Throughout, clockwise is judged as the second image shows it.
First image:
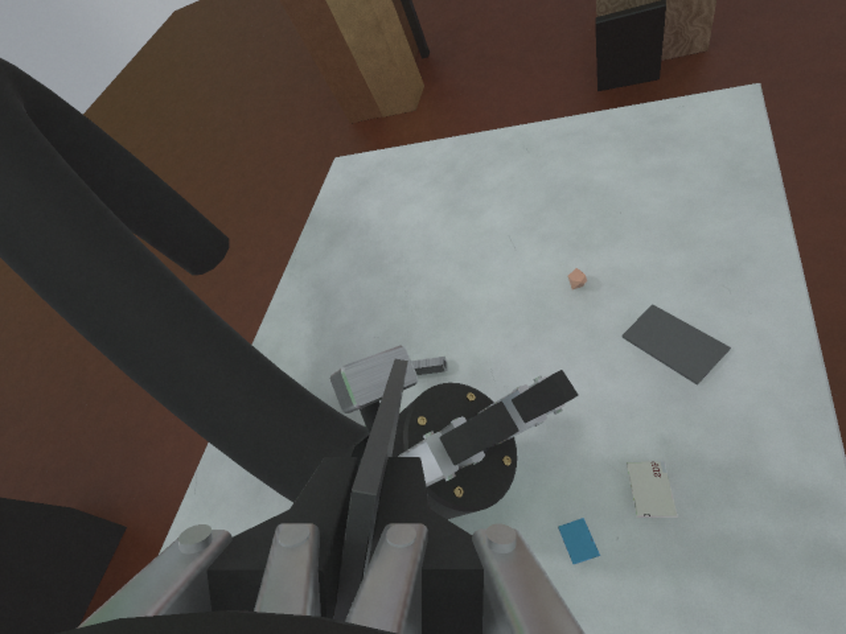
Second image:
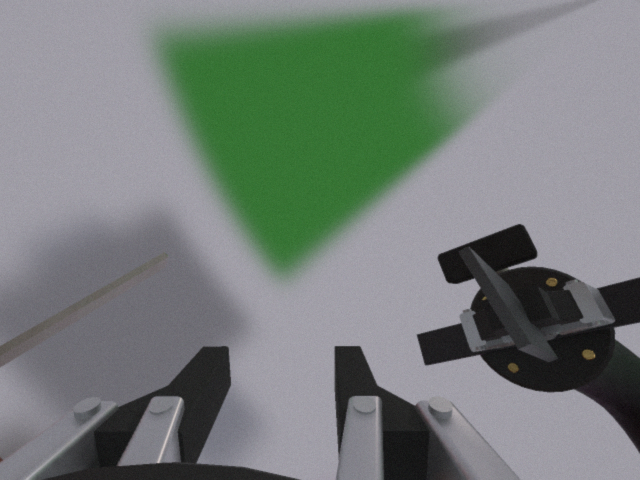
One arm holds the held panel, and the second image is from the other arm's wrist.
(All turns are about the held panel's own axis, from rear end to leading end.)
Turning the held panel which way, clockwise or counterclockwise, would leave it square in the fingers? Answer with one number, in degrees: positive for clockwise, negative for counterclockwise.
10
